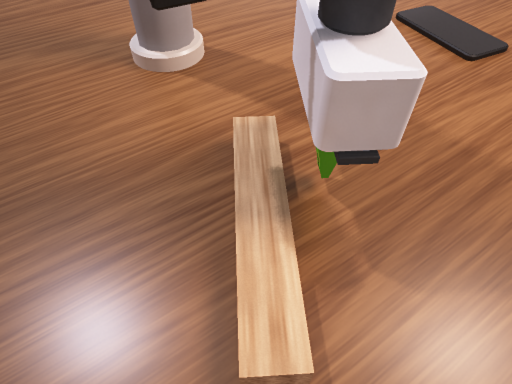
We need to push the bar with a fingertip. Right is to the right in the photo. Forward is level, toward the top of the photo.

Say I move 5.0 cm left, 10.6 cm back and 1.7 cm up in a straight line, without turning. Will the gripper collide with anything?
Yes
